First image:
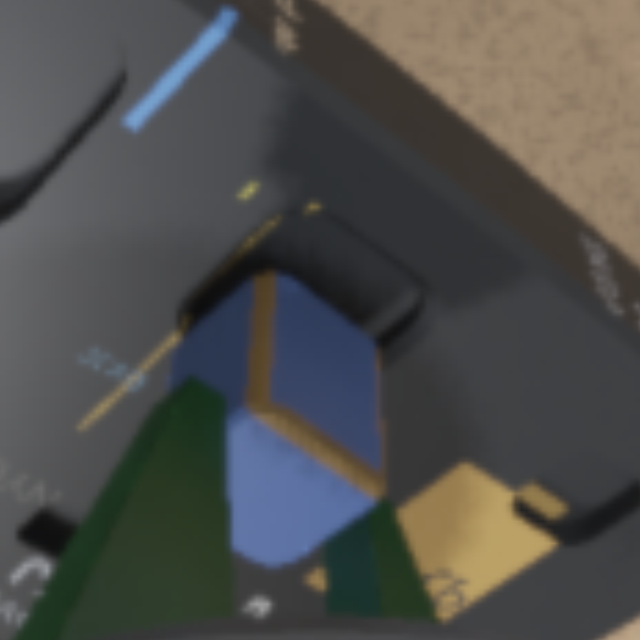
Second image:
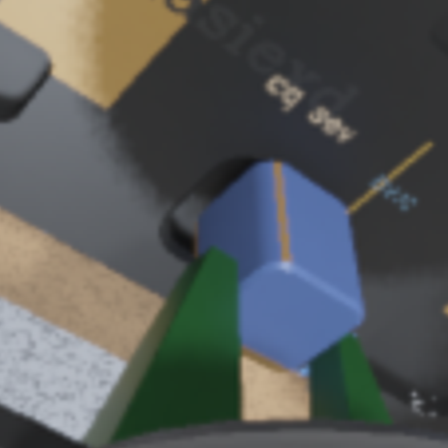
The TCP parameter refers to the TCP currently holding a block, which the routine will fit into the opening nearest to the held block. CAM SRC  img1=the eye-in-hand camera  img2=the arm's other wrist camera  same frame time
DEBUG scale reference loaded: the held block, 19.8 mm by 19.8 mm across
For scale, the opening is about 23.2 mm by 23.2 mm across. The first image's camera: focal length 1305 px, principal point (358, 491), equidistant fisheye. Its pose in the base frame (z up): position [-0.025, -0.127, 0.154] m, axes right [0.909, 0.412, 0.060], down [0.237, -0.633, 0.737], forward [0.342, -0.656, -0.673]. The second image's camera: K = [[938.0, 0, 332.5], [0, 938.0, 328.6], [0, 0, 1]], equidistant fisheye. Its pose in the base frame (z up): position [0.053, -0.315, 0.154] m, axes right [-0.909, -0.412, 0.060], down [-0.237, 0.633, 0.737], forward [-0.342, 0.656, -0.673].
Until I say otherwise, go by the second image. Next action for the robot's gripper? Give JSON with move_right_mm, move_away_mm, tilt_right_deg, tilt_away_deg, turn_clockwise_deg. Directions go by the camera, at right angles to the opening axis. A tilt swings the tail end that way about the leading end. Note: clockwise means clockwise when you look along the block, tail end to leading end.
{"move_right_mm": -3.7, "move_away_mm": 4.4, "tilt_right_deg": -3, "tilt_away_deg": -2, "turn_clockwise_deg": -2}
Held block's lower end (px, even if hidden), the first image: (275, 353)
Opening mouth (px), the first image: (306, 316)
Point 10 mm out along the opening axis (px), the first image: (309, 373)
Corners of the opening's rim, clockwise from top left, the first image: (168, 326), (298, 203), (445, 308), (314, 415)
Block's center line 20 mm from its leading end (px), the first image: (270, 470)
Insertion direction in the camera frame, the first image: [-0.06, -0.74, 0.67]
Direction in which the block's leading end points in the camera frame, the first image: [-0.02, -0.71, 0.70]
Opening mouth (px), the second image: (250, 230)
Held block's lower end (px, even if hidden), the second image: (272, 216)
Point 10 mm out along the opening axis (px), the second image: (249, 271)
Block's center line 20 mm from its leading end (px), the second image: (279, 307)
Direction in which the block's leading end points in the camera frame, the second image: [-0.10, -0.76, 0.64]
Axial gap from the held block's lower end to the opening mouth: 1.6 mm
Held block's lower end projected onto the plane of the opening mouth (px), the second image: (271, 210)
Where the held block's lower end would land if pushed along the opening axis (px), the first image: (275, 344)
